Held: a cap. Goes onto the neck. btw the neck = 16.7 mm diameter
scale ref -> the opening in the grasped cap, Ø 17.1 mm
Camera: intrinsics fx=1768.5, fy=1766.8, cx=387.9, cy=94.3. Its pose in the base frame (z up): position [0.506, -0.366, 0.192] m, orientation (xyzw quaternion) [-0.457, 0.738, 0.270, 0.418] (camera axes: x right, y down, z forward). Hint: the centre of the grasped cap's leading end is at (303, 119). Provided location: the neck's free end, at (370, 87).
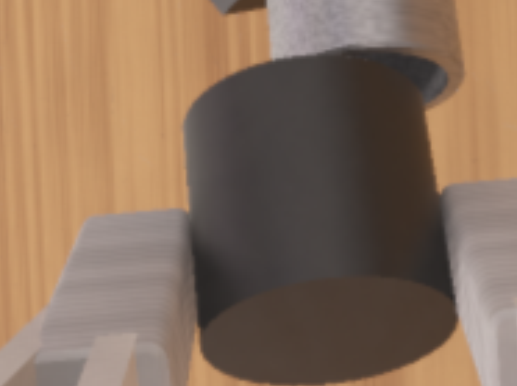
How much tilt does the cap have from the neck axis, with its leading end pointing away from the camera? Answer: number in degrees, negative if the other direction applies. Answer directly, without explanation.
+7
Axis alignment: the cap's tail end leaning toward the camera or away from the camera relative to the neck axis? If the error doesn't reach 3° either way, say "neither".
toward
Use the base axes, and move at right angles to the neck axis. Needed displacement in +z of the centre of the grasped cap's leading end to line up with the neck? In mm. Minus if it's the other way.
-5.3
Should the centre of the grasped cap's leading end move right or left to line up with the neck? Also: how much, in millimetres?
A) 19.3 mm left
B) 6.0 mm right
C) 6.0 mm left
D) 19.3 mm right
B
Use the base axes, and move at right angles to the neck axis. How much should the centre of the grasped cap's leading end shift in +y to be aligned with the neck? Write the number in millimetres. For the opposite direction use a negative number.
-2.8
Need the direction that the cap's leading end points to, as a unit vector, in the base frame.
[0.98, 0.09, -0.17]
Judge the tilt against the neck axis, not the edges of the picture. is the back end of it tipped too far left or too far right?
right
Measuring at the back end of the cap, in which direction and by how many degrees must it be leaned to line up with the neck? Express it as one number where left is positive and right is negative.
+2°
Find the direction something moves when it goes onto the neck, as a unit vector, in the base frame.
[0.99, -0.03, -0.13]
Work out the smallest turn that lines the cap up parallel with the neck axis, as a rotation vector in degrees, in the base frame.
[-1, -2, -7]
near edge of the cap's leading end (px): (294, 53)
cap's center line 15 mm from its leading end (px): (322, 275)
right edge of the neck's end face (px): (465, 78)
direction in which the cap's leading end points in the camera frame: [-0.13, -0.85, 0.52]
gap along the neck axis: 2.3 mm
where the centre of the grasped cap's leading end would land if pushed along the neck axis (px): (301, 94)
